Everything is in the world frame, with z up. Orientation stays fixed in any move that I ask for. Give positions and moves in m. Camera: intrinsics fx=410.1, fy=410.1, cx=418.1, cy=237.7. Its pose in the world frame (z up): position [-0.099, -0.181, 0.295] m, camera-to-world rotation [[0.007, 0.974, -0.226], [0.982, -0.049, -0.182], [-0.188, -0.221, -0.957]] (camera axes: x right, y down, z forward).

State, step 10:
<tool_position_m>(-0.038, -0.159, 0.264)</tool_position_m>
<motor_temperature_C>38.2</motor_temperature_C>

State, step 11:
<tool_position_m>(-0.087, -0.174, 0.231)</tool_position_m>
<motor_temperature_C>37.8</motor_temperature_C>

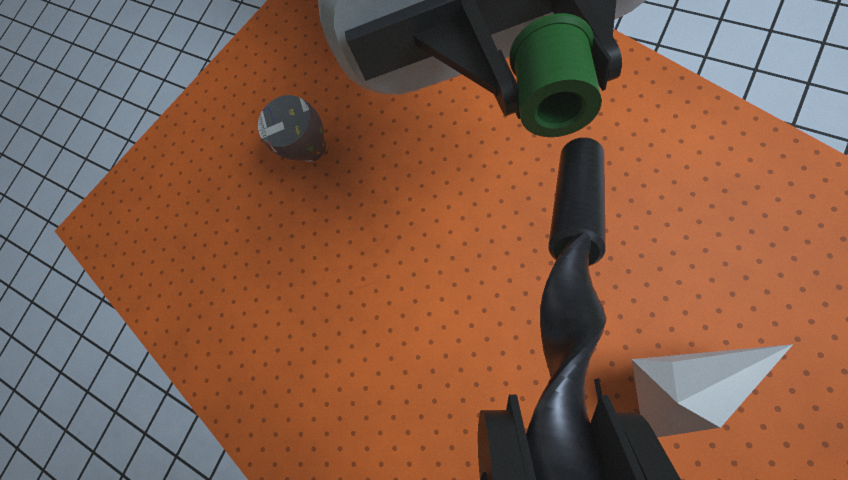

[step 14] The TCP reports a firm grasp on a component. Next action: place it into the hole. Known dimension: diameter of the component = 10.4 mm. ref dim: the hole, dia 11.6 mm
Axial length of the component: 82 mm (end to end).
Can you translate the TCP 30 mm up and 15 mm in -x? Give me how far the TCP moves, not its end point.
(-0.015, 0.000, 0.030)
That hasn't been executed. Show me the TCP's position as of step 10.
(-0.038, -0.159, 0.264)
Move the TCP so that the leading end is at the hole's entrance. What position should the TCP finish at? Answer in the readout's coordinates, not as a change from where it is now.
(-0.101, -0.178, 0.229)
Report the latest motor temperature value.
37.8 C
